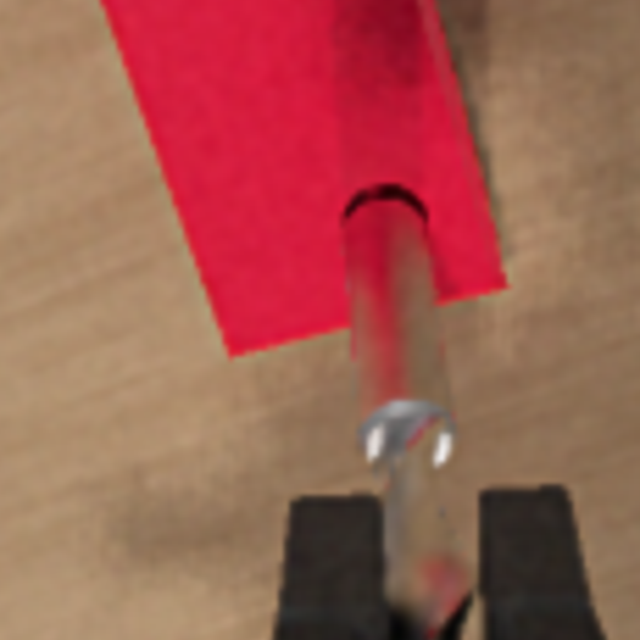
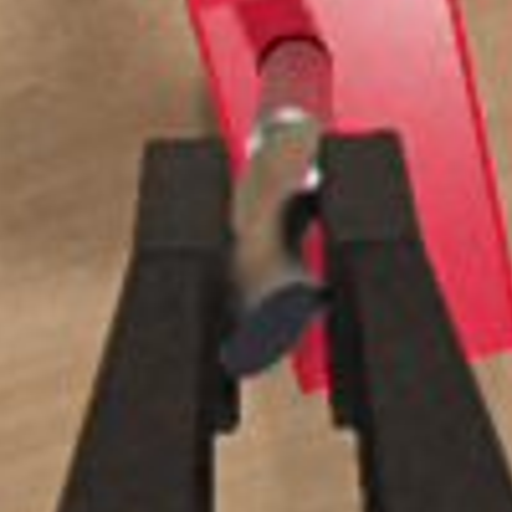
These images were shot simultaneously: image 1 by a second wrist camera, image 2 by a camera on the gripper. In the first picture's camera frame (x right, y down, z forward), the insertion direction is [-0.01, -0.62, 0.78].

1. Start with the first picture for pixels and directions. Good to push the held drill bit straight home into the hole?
Not yet. Tilt the held drill bit's back end 2.2° left and 9.2° toward the camera, pivoting on its leading end. Then slide it straight in.
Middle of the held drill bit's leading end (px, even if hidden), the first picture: [383, 231]
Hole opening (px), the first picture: [385, 224]
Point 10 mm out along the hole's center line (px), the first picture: [387, 259]
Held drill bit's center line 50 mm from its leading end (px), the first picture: [419, 540]
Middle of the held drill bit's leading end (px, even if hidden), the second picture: [297, 75]
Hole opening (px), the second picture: [295, 68]
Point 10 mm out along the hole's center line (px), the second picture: [296, 99]
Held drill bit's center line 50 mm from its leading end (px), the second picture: [285, 192]
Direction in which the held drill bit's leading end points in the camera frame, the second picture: [0.07, -0.38, 0.92]
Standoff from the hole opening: 2.1 mm
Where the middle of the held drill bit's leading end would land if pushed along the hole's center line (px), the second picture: [297, 68]
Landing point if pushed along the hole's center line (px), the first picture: [383, 224]
